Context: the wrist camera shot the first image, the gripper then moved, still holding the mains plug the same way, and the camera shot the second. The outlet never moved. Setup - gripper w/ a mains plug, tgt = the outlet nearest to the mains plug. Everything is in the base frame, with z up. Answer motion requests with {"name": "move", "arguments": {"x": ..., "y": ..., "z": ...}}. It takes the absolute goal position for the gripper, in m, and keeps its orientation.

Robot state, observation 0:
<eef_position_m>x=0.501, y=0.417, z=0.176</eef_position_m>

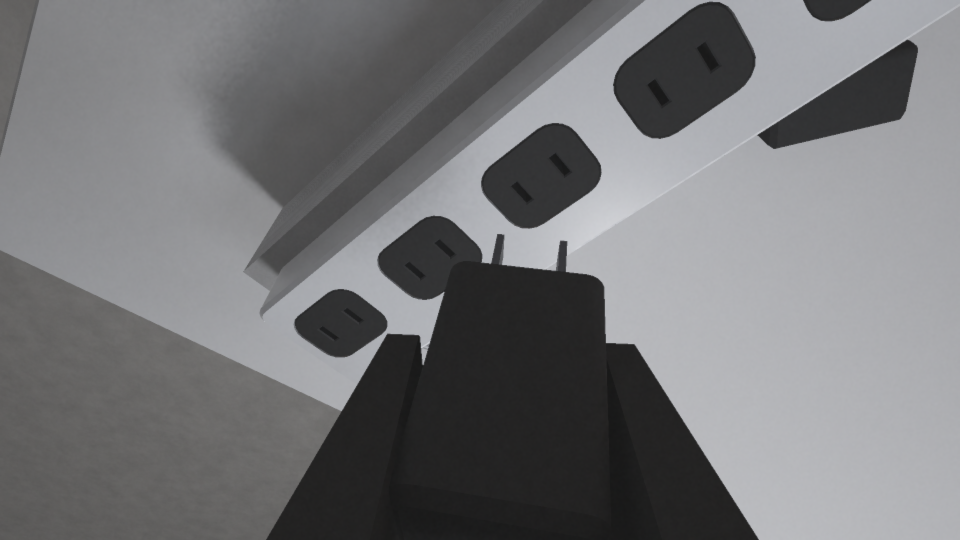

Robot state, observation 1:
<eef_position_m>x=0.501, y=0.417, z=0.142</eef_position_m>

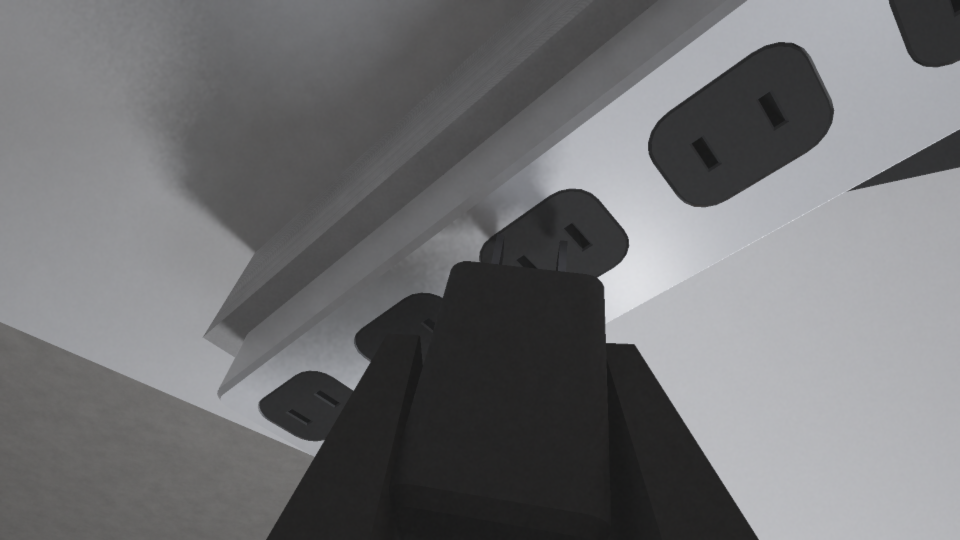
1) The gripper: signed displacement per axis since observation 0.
x=0.000, y=0.000, z=-0.034
